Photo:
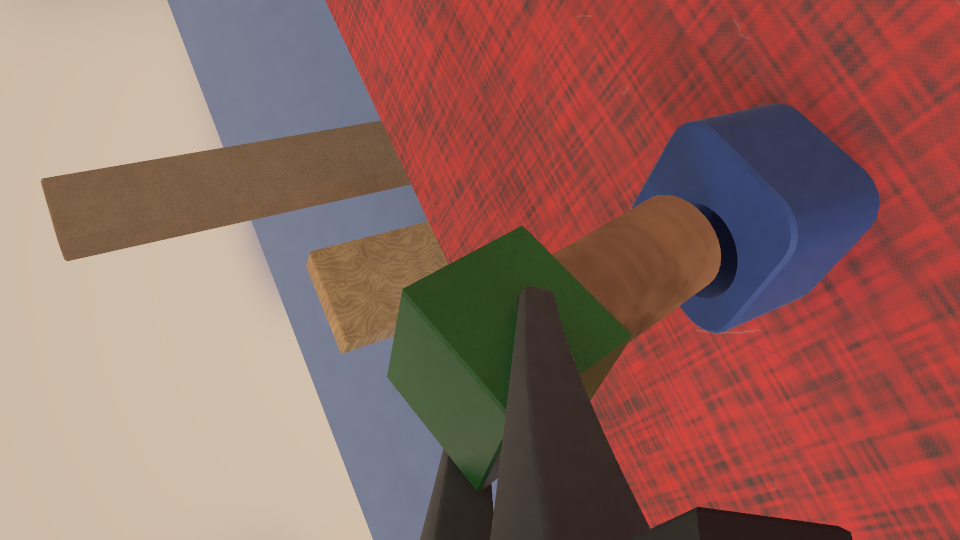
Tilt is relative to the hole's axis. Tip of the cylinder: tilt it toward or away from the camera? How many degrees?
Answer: Toward, 2.6°
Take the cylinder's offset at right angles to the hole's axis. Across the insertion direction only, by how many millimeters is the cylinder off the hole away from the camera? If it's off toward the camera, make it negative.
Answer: -6.3 mm
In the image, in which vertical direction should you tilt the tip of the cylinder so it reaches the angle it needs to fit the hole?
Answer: Down
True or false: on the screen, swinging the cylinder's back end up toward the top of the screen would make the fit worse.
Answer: False
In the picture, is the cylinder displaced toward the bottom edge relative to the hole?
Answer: No
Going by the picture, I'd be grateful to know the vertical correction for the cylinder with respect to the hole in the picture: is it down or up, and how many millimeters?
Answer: Down, 3.1 mm
